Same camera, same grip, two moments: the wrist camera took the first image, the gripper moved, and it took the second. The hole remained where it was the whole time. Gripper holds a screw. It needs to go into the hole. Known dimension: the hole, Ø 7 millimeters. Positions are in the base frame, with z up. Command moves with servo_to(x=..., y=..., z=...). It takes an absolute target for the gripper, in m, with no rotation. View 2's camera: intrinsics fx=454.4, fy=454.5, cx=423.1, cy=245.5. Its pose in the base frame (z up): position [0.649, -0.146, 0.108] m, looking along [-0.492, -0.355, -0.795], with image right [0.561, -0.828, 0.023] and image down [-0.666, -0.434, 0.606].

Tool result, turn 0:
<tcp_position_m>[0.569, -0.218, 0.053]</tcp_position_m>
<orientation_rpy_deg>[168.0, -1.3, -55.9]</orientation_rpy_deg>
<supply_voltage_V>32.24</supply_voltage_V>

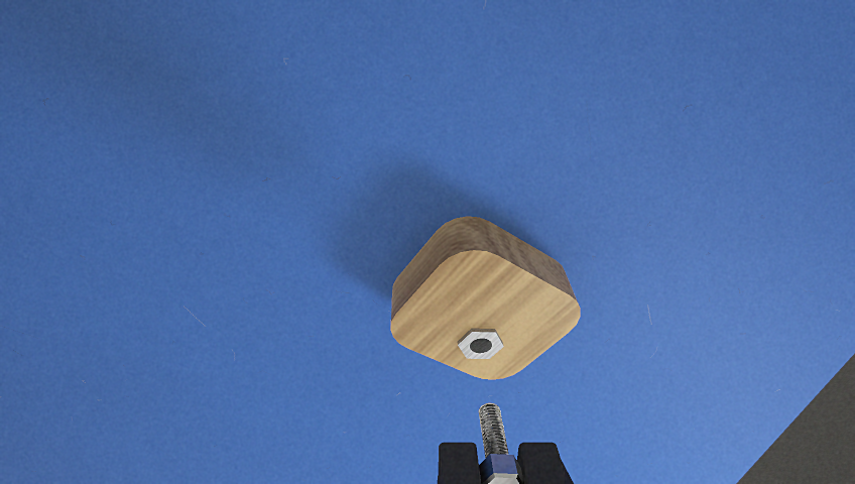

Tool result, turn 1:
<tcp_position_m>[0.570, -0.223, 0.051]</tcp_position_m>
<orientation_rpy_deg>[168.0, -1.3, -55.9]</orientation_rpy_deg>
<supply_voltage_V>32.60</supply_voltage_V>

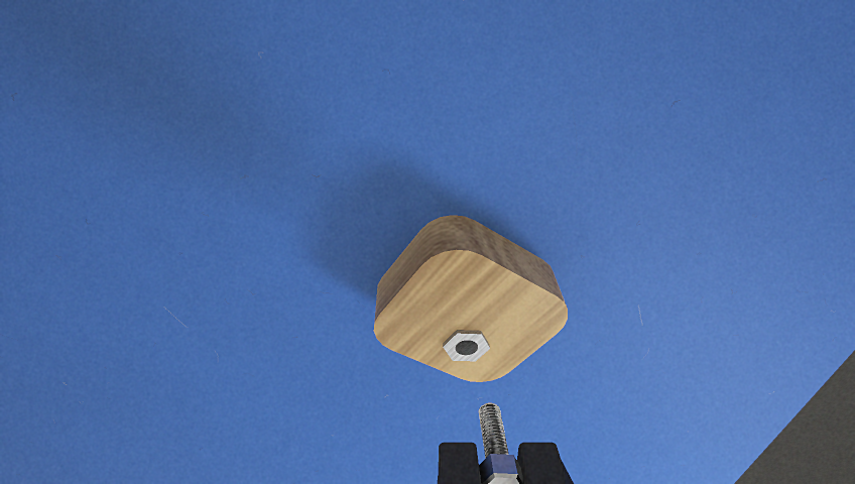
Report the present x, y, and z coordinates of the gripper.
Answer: [0.570, -0.223, 0.051]
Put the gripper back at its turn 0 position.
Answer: servo_to(x=0.569, y=-0.218, z=0.053)
